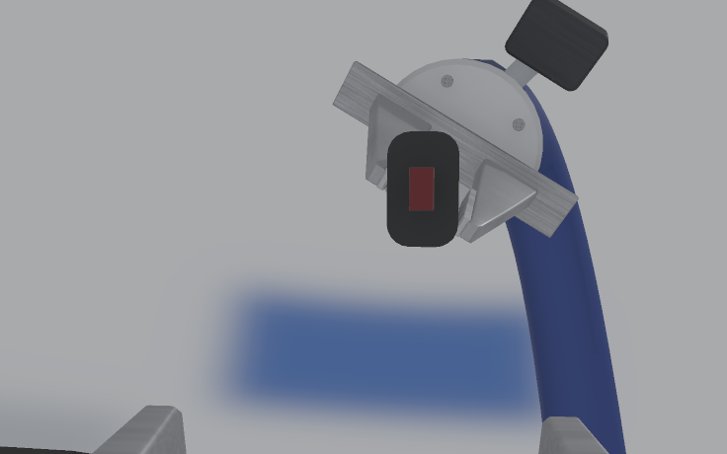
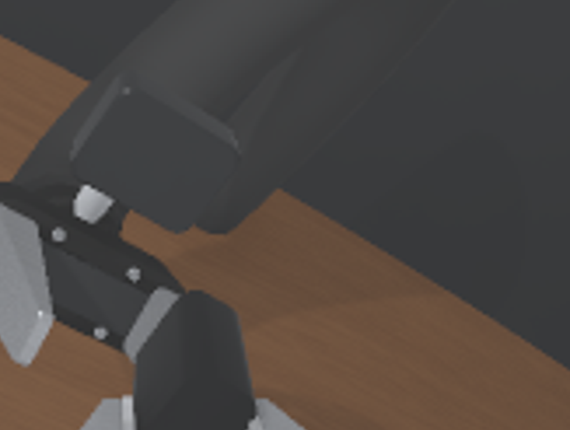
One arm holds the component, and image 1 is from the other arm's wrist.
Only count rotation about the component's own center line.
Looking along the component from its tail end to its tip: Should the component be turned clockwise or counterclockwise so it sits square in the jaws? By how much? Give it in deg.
Counterclockwise, 31°
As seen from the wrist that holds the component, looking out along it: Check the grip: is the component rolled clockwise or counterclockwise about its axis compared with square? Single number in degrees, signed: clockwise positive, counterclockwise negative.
+31
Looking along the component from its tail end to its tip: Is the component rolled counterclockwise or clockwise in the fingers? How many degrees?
Clockwise, 31°
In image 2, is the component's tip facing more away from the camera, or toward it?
Away
